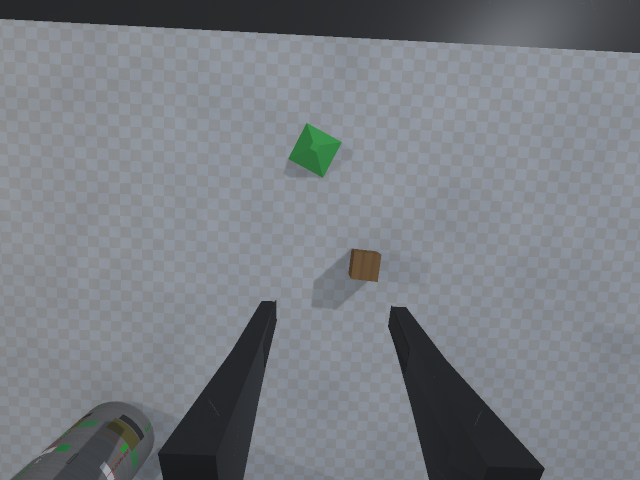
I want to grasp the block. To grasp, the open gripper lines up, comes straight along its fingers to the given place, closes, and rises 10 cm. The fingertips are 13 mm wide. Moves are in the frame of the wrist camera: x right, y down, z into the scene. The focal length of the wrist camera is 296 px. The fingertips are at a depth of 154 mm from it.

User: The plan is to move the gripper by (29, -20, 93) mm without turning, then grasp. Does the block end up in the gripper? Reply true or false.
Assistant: true
